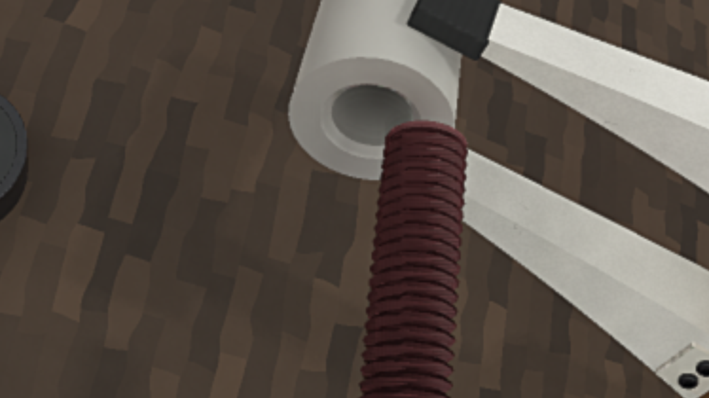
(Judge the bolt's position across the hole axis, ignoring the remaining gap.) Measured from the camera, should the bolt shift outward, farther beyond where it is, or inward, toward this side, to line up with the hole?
Outward
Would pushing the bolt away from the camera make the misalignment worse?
No
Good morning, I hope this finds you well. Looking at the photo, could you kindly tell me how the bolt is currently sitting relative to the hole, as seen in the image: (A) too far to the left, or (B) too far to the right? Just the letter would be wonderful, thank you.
B
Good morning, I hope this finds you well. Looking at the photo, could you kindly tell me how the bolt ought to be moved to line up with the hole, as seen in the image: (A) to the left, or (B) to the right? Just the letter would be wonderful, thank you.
A
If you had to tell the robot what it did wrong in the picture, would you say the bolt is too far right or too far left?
I'd say it's too far right.
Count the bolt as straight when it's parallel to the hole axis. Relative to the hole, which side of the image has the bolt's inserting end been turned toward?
Left
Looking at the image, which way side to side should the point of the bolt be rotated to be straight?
Right
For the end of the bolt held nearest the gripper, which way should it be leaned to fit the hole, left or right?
left
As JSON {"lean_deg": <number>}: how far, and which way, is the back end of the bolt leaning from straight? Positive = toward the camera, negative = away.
{"lean_deg": -15.2}
